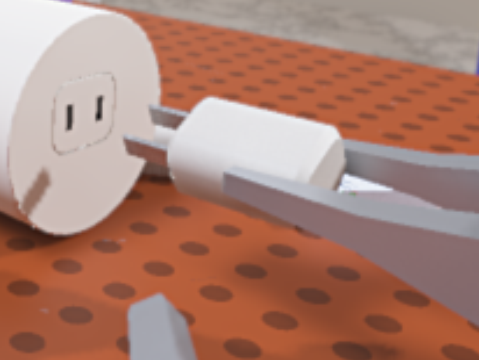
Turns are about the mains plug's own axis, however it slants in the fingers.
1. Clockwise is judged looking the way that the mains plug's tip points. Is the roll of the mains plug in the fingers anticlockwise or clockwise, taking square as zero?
anticlockwise
